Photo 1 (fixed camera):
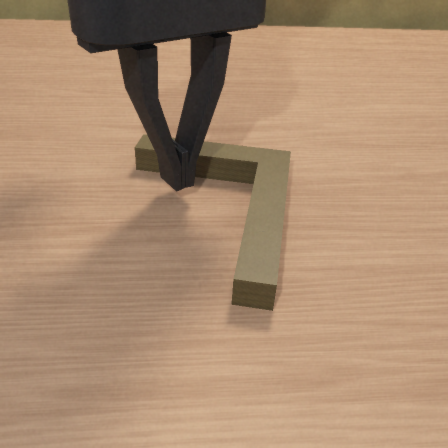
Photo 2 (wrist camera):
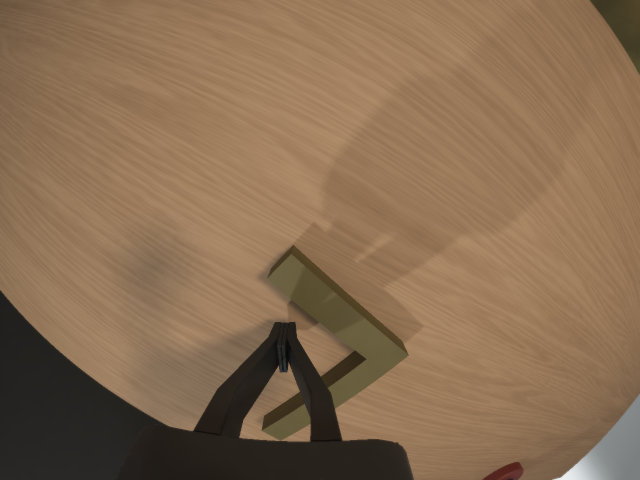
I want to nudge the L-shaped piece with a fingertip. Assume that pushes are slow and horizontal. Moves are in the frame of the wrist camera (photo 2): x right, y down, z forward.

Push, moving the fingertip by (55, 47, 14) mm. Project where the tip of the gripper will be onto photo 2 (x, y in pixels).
(360, 384)

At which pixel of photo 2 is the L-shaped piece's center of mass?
(329, 364)

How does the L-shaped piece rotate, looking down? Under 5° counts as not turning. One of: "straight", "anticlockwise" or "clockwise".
straight

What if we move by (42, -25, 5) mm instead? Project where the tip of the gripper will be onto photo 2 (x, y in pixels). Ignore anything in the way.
(348, 298)

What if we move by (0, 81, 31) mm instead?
(293, 408)

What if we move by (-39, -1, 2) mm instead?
(231, 330)

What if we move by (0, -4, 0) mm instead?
(285, 329)

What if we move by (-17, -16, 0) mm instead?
(261, 312)
